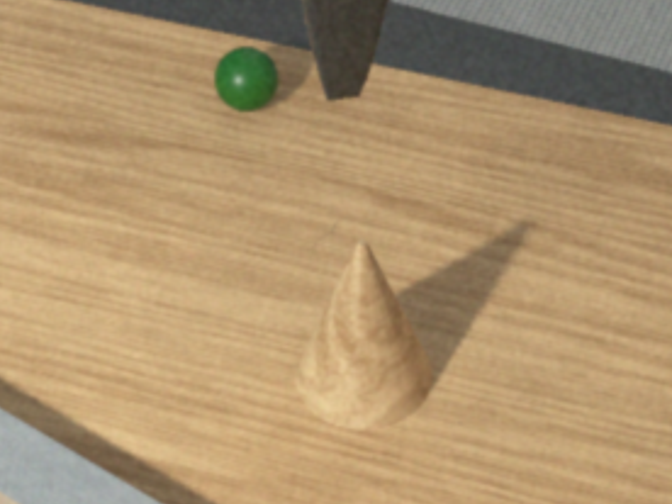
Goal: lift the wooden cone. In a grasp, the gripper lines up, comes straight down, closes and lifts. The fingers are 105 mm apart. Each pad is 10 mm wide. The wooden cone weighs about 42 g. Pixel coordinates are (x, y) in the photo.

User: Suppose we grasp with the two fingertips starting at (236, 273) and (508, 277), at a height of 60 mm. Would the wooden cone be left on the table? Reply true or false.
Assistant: false
